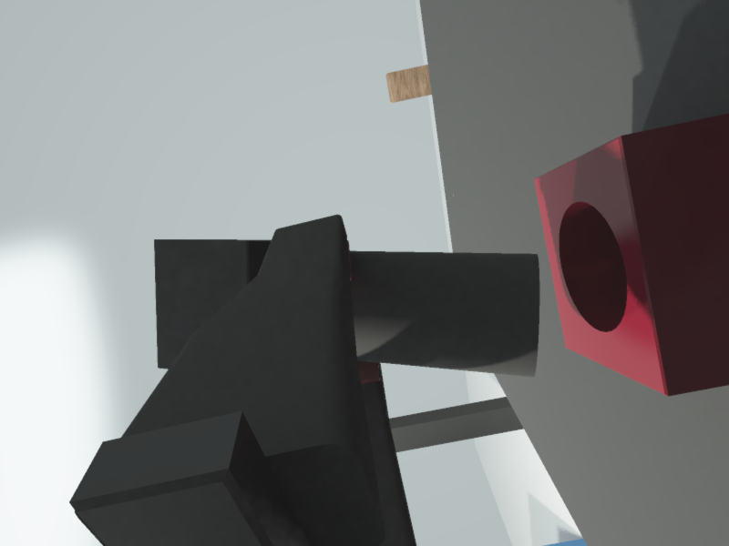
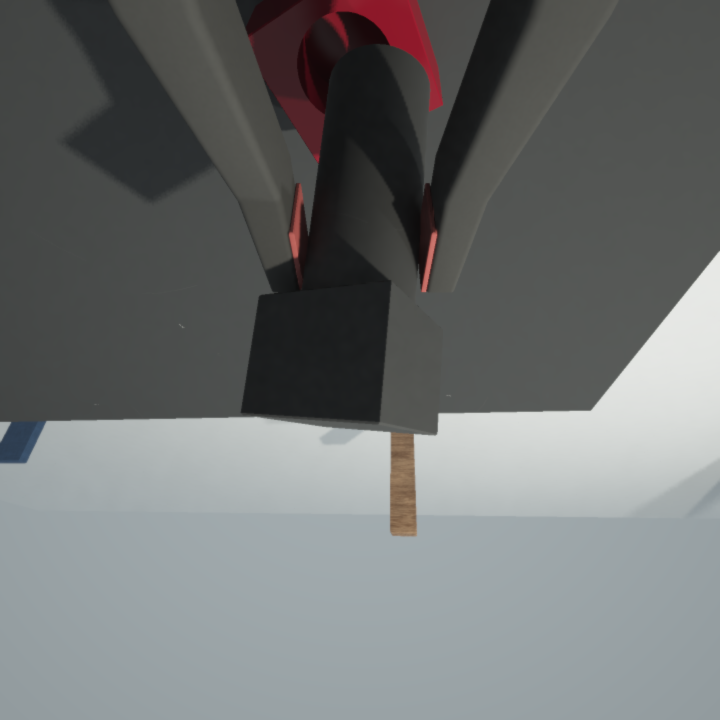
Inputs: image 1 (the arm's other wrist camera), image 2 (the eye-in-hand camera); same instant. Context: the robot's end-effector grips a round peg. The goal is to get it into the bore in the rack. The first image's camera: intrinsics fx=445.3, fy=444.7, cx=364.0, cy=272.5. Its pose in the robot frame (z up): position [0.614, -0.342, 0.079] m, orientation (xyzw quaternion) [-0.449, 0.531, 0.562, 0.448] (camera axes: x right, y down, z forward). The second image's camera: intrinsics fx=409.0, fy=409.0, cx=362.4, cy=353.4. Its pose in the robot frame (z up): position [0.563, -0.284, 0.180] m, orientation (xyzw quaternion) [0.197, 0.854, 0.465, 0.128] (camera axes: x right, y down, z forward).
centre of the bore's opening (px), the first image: [588, 266]
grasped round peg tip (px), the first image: [534, 314]
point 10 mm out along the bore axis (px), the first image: [547, 274]
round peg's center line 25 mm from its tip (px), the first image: [437, 309]
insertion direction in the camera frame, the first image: [0.98, -0.20, -0.03]
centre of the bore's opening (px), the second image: [345, 71]
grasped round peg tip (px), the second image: [379, 92]
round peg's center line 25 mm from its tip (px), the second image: [372, 161]
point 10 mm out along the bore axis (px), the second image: [344, 86]
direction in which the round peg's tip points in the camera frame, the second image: [0.09, -0.97, 0.21]
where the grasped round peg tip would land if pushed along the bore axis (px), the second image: [380, 72]
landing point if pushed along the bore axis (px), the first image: [586, 304]

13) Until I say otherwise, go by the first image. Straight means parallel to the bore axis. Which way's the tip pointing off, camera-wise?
Toward the camera.

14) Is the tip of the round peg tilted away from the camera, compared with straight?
No

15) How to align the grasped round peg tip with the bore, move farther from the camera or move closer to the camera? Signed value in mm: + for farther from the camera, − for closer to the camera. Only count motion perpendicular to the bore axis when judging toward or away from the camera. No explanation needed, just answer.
-7

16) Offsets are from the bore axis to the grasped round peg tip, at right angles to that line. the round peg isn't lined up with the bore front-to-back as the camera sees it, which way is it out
back, away from the camera

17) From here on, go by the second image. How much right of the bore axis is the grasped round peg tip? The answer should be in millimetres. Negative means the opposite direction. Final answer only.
11

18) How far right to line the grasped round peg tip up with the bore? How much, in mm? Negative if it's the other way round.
-11
